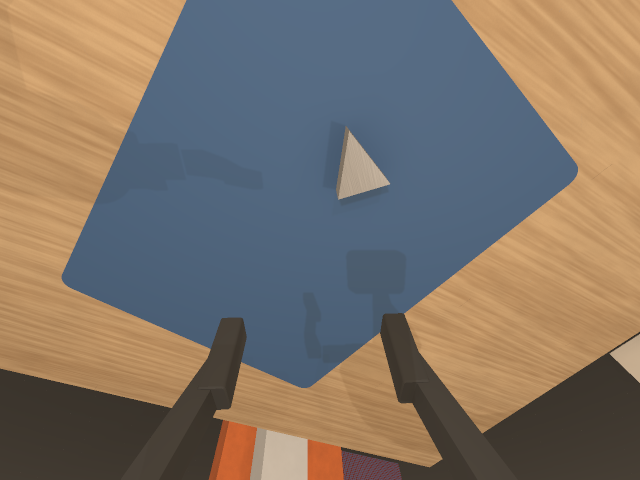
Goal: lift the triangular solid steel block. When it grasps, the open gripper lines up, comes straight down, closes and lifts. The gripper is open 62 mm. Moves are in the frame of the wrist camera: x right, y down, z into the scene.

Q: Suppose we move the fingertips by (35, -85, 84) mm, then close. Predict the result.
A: The fingers miss it, and close on air.

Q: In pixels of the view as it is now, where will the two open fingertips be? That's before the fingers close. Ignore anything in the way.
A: (321, 179) and (403, 178)

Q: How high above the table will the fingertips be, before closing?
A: 27 mm
